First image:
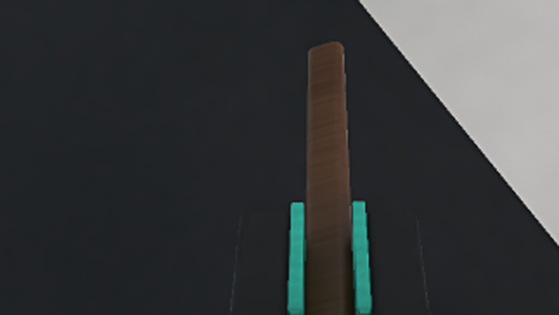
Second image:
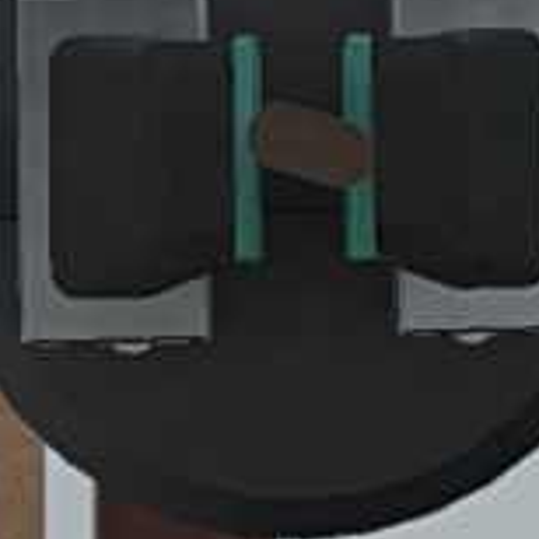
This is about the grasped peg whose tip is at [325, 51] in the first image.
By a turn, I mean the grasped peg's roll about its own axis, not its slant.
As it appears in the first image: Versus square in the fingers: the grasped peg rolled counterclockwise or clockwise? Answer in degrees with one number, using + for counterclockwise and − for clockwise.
19

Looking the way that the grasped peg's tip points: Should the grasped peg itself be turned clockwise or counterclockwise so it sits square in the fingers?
Clockwise
